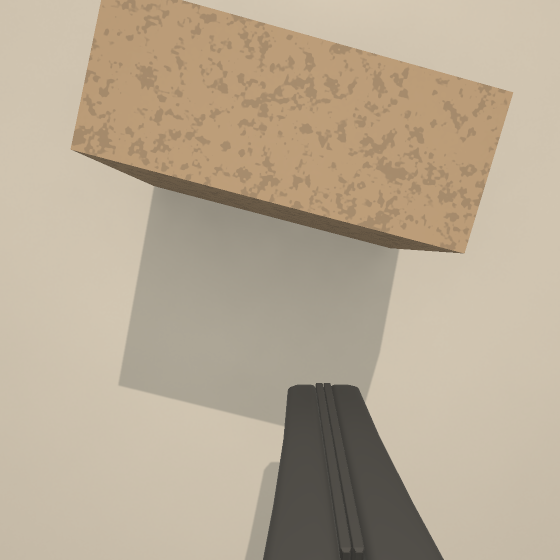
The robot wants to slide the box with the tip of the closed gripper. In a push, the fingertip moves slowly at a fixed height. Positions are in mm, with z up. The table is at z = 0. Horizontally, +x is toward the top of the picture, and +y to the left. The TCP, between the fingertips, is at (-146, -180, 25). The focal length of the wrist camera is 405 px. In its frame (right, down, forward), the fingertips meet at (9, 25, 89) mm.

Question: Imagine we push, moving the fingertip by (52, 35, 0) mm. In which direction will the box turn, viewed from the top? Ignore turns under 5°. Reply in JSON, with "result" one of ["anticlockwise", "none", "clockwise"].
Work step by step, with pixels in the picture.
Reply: The push goes from (322, 394) to (155, 150).
In the picture, it goes mostly up.
The center of mass is at (287, 151).
The push's line passes left of the center of mass.
Pushing up, left of the center of mass, turns it clockwise.
Answer: {"result": "clockwise"}
